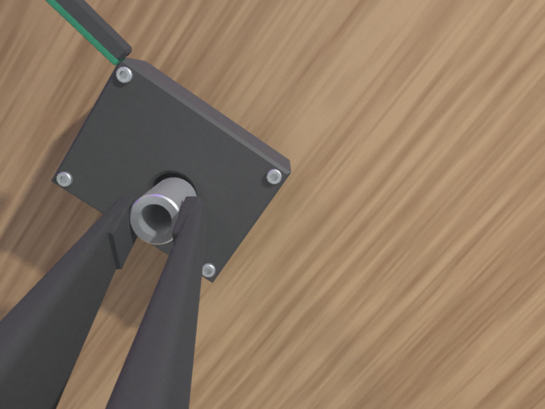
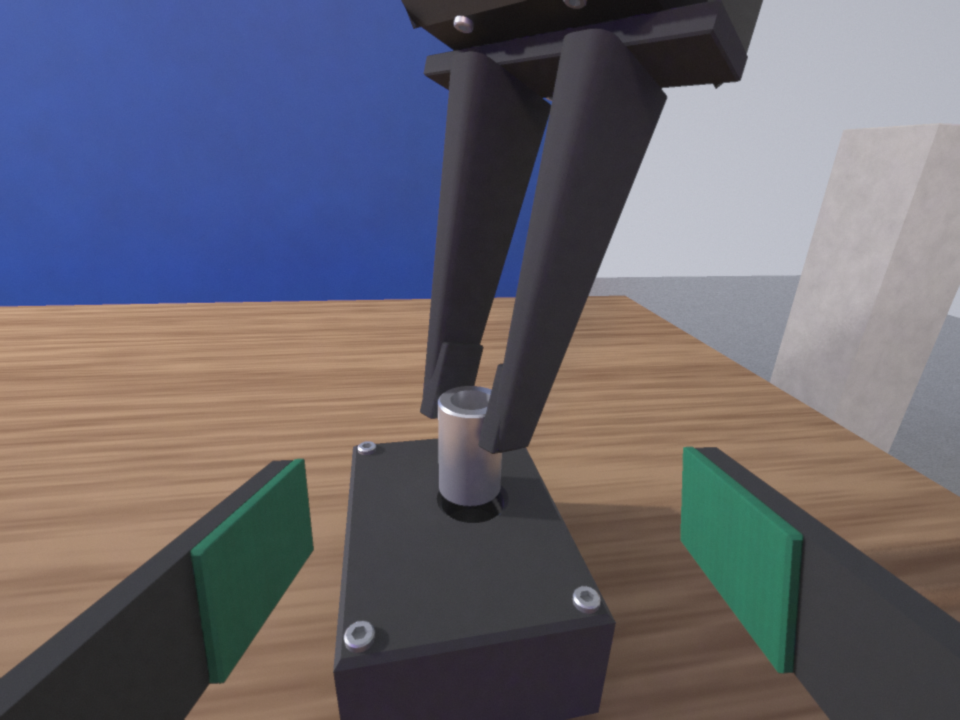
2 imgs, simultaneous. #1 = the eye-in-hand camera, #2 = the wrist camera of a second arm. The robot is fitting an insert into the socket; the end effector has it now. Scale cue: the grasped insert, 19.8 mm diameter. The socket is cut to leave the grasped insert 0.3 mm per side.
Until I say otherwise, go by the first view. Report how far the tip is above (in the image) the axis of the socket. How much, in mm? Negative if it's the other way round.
-0.8
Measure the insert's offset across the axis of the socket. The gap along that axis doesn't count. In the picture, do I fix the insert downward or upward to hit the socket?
Fix it upward in the picture.
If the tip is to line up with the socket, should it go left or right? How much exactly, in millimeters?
2.3 mm left
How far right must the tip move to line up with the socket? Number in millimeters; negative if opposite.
-2.3
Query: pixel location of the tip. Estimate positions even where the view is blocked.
(174, 199)
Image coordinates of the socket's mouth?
(171, 195)
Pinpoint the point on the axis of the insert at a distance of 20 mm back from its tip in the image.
(162, 212)
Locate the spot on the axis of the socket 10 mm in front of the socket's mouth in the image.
(165, 201)
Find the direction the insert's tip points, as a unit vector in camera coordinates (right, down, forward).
[0.03, -0.25, 0.97]
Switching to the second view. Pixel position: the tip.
(469, 485)
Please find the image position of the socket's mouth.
(472, 497)
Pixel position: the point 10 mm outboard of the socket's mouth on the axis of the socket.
(473, 471)
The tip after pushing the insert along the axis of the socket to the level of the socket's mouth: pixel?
(469, 493)
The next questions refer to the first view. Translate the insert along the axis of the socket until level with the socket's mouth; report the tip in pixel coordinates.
(176, 197)
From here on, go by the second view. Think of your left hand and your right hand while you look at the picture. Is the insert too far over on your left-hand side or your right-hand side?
It's too far over on the left-hand side.
